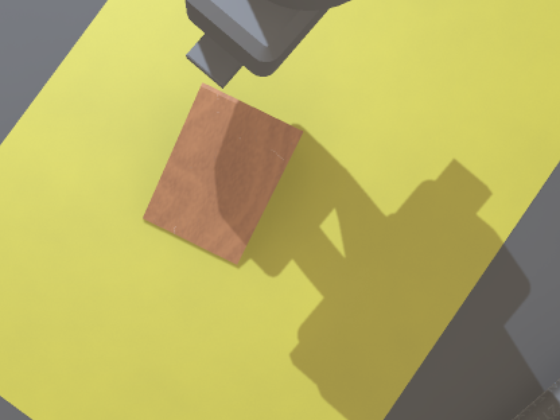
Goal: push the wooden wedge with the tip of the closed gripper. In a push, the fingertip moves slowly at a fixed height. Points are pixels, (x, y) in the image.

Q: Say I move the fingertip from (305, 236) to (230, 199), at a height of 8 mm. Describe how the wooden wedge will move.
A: It slides, and turns clockwise by about 20° (seen from above).
